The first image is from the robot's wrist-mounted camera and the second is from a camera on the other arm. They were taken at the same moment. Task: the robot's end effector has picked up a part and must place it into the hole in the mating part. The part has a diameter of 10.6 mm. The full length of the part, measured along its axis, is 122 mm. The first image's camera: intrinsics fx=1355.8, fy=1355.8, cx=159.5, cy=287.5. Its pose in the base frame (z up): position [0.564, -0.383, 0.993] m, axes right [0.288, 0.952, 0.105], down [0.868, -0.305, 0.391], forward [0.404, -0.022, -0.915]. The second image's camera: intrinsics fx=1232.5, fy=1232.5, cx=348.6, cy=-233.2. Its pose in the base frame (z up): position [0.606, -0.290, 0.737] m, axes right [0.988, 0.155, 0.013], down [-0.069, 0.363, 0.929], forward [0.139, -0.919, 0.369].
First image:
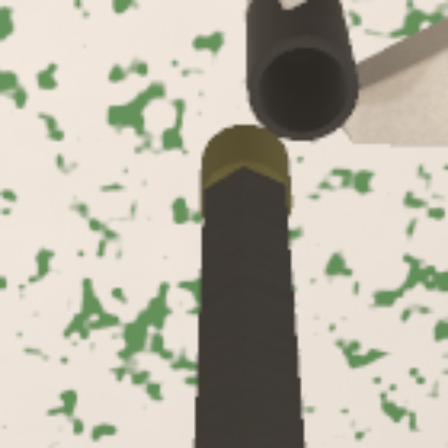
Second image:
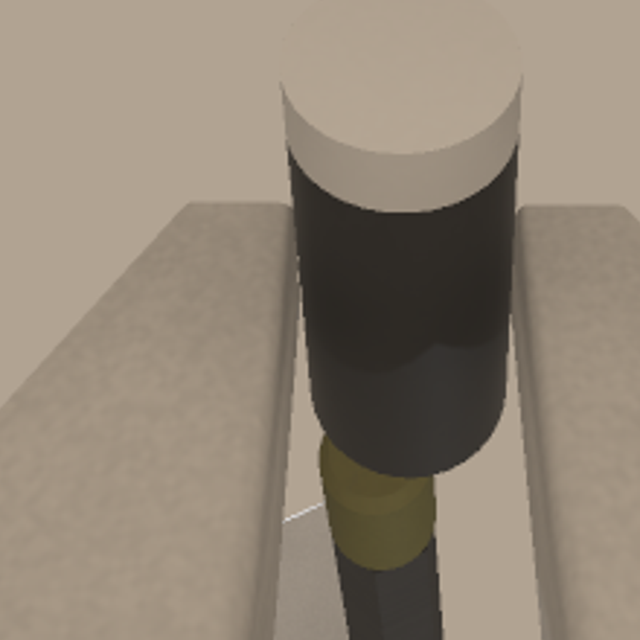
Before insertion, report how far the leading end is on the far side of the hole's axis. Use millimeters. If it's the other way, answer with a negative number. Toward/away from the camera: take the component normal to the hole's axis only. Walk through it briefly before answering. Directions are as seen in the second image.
The second image: leading end at (374, 449), hole at (407, 381)
The first image: leading end at (244, 160), hole at (303, 90)
Let g be the gap along the axis, d the offset away from the second image's camera, and s the offset to the right in the second image
s ≈ -3.0 mm
In the second image it looks 5.6 mm out along the axis: 0.52 g - 0.85 d - 0.02 s = 5.6
In the first image it looks -8.0 mm across the axis (right is positive): -0.96 d + 0.27 s = -8.0
Solving: g = 22.9 mm, d = 7.5 mm
Answer: 7.5
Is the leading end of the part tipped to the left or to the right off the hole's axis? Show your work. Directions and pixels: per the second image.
Leading end at (374, 449)
30 mm back along its center line: (393, 601)
If it were straight, that would be at (382, 606)
The difference has a component of 10.9 px to the right
At about 9.47 px/mm, that's 10.9 / 9.47 = 1.2 mm
Its rear end leans asin(1.2 / 30) = 2° that way, so its leading end points to the left
Answer: left
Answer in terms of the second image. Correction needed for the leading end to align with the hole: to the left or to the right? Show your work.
Leading end at (374, 449), hole at (407, 381)
Gap along the axis ≈ 22.9 mm
Pushed straight in, it lands at (366, 296)
Its miss has a component of 37.7 px to the left
Scale that way ≈ 12.48 px/mm
Offset = 37.7 / 12.48 = 3.0 mm
Answer: right
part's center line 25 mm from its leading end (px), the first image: (247, 264)
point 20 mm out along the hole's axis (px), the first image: (310, 149)
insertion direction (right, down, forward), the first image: [0.05, -0.48, 0.87]
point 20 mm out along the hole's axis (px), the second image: (410, 516)
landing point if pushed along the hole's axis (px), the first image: (243, 92)
